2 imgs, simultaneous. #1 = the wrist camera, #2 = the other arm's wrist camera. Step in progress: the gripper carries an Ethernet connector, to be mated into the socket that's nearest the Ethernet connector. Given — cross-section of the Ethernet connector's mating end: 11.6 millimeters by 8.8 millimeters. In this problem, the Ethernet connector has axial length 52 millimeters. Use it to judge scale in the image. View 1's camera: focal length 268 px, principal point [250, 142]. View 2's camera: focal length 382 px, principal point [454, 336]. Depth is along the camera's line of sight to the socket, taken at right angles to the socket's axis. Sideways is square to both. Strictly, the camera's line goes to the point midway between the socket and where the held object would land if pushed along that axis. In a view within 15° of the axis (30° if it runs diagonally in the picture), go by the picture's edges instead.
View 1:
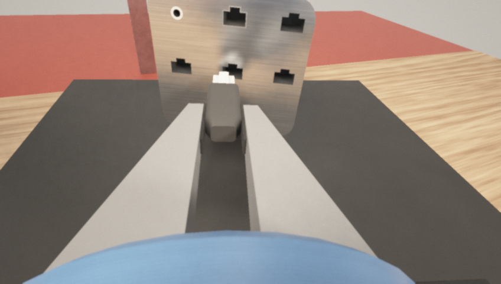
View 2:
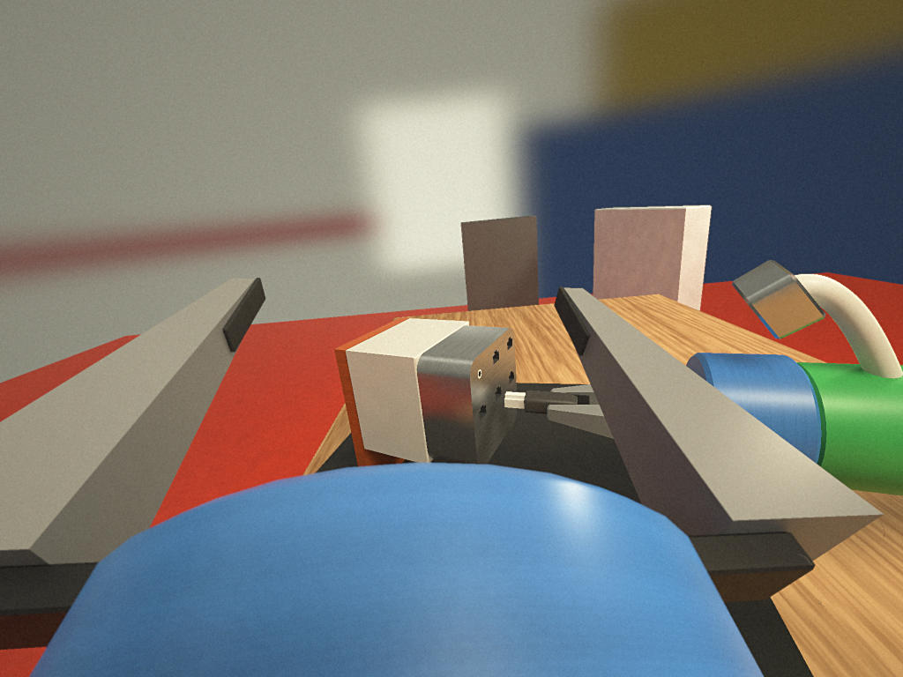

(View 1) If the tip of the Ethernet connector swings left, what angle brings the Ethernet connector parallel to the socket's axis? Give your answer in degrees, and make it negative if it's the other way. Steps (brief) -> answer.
Tip at [223, 80]
50 mm back along its center line: [223, 131]
If it were straight, that would be at [206, 130]
The difference has a component of 16.8 px right
At about 2.35 px/mm, that's 16.8 / 2.35 = 7.1 mm
Its rear end leans asin(7.1 / 50) = 8° that way, so its tip points left
So: -8
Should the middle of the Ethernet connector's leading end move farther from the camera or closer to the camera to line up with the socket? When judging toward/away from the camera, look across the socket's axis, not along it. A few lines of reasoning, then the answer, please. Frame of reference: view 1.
View 1: tip at [223, 80], socket at [232, 73]
View 2: tip at [505, 399], socket at [498, 393]
Let g be the gap along the axis, d the offset away from view 1's camera, and s the offset to the right in view 1
s ≈ -3.4 mm
In view 1 it looks 5.7 mm out along the axis: 0.41 g + 0.91 d + 0.02 s = 5.7
In view 2 it looks 6.2 mm out along the axis: 0.94 g + 0.08 d + 0.34 s = 6.2
Solving: g = 7.6 mm, d = 2.9 mm
So: Closer
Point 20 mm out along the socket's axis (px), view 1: [227, 88]
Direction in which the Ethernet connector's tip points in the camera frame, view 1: [-0.08, -0.62, 0.78]
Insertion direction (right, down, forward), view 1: [0.07, -0.61, 0.79]
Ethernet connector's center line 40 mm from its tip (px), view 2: [560, 403]
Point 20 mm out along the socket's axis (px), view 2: [523, 397]
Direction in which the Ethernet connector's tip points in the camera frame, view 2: [-0.94, -0.02, 0.33]
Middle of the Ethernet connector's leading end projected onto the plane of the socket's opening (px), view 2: [496, 398]
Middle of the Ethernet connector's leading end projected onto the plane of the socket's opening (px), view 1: [225, 75]
